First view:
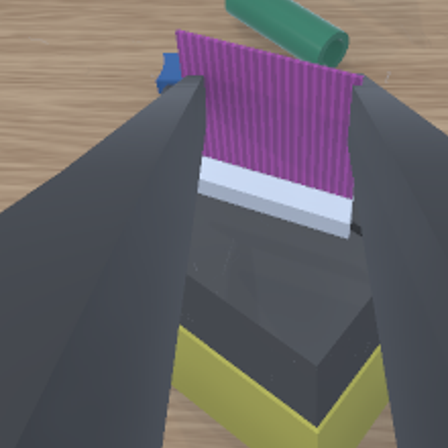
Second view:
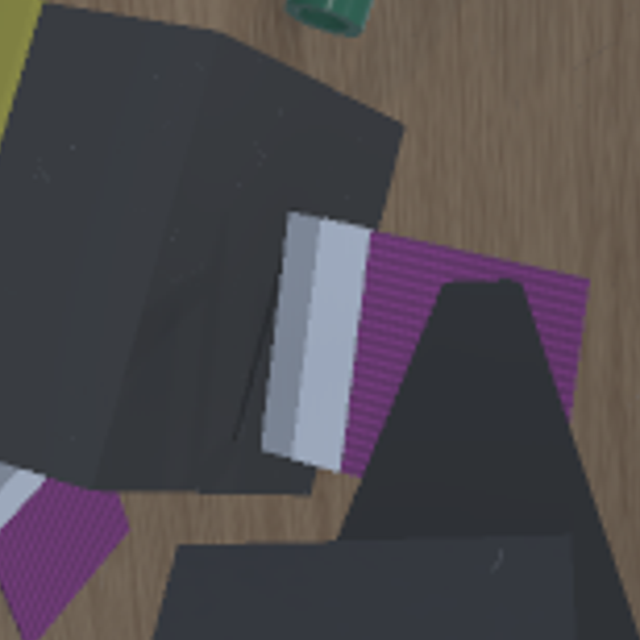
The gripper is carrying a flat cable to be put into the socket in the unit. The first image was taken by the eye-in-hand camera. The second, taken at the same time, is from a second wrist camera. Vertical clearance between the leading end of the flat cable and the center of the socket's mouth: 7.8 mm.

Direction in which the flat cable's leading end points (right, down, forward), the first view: [0.01, 0.69, 0.72]
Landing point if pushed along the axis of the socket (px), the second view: (218, 316)
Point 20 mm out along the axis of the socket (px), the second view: (416, 361)

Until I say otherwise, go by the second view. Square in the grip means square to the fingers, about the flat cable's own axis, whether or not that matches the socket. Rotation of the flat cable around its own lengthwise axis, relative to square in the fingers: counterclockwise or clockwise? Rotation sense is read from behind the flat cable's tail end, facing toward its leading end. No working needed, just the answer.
Clockwise
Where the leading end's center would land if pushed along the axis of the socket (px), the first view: (273, 239)

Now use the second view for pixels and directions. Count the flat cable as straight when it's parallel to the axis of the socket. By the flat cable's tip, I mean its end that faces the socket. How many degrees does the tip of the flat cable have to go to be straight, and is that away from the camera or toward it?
1.7°, away from the camera

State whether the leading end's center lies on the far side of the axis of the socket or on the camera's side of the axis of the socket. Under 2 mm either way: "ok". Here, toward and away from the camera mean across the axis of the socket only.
Camera's side

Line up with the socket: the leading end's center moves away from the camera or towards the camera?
Away
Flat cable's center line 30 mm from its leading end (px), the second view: (526, 395)
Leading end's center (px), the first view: (271, 212)
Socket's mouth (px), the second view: (267, 324)
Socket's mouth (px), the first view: (309, 199)
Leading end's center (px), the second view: (277, 331)
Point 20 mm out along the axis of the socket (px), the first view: (308, 124)
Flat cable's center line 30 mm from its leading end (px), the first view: (267, 80)

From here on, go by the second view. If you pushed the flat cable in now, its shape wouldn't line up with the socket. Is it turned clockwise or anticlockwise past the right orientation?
It's turned anticlockwise past it.

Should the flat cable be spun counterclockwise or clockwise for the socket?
Clockwise
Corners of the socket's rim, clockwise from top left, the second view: (294, 211), (300, 213), (240, 440), (233, 439)

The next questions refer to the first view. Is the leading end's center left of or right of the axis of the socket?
Left

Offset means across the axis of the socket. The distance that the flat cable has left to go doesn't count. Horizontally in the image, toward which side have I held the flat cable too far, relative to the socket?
The left.

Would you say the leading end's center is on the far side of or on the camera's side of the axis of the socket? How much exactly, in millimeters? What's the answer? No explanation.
Camera's side, 8.2 mm
